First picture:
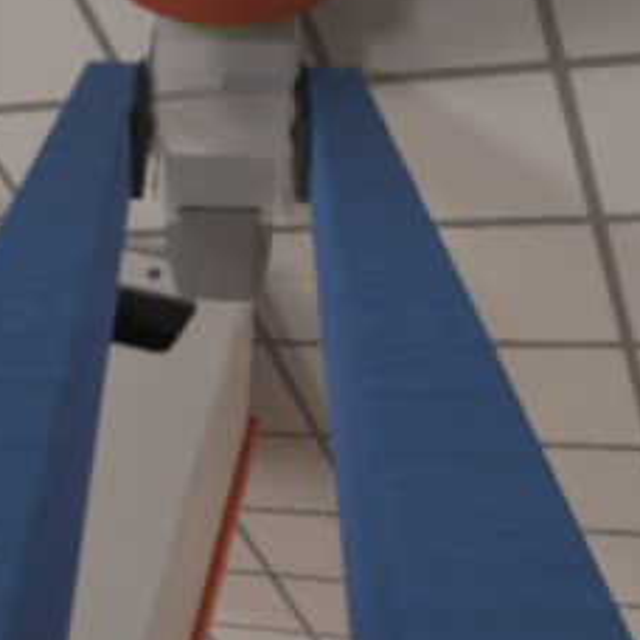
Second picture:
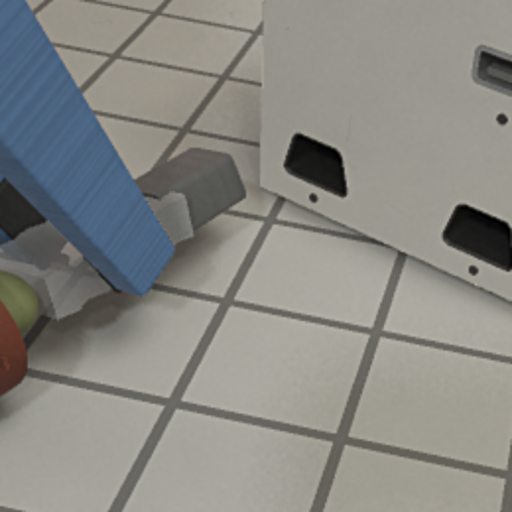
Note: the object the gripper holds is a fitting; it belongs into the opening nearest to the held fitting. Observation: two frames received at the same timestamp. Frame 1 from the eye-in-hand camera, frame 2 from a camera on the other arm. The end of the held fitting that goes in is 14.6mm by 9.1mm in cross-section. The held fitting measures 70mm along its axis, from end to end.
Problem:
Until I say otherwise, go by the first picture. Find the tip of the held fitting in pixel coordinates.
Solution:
x=217, y=274
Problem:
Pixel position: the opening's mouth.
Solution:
x=139, y=318
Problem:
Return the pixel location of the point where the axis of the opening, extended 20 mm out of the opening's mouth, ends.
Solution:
x=134, y=237
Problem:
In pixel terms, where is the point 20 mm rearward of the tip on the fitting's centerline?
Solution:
x=220, y=183
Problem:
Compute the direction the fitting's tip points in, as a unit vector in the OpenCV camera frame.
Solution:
[-0.01, 0.66, 0.75]
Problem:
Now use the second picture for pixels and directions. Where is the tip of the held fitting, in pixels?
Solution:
x=215, y=171
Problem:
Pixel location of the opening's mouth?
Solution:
x=316, y=163
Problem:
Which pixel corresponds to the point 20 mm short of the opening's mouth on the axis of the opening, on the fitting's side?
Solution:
x=253, y=204
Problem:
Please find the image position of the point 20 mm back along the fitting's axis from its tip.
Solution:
x=143, y=214
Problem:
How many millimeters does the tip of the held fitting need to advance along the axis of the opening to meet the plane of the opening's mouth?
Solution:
16.6 mm
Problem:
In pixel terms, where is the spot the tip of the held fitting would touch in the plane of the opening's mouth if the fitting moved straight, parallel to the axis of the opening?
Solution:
x=268, y=139
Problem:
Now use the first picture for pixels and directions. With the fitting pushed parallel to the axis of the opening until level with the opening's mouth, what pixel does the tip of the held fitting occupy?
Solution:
x=216, y=339
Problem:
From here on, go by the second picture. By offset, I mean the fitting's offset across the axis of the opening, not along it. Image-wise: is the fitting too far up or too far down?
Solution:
Too far up
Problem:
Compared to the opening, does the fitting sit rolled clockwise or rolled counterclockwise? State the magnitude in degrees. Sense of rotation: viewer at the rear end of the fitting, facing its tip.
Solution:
13° counterclockwise
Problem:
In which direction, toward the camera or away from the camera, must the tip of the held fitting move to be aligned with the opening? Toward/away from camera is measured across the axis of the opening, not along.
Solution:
Toward
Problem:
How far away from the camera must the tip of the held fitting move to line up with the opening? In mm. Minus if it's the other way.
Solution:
-8.0
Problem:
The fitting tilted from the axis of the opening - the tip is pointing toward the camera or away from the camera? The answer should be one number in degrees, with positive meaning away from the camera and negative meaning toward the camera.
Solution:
0
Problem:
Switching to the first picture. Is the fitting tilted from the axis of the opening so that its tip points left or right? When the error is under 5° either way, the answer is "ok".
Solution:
ok
